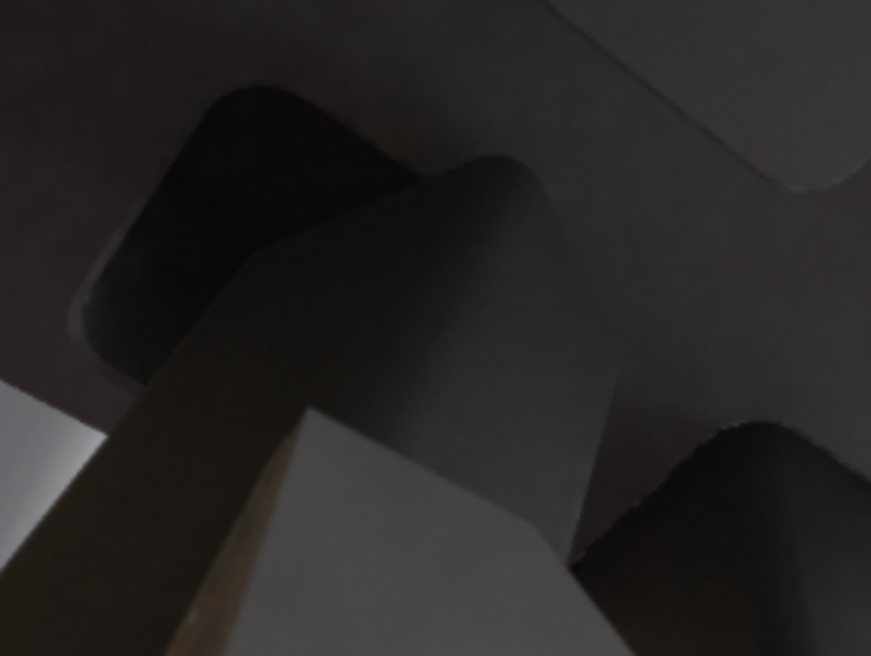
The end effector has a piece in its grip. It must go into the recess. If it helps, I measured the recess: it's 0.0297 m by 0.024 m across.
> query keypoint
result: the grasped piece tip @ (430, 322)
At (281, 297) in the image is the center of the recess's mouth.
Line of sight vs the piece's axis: 29.2°
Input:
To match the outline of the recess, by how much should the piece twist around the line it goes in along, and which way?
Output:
Anticlockwise, 25.7°.
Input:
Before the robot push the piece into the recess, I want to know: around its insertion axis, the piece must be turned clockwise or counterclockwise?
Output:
Counterclockwise
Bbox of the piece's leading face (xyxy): [224, 137, 635, 477]
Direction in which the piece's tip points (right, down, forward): [0.15, -0.62, 0.77]
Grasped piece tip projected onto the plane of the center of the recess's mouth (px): (432, 298)
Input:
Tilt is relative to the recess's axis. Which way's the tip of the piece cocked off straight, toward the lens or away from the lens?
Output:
Away
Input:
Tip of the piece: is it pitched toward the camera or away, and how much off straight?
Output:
Away, 6.4°
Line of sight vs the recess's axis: 34.5°
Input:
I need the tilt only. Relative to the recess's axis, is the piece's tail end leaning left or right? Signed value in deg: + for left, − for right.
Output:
+12.1
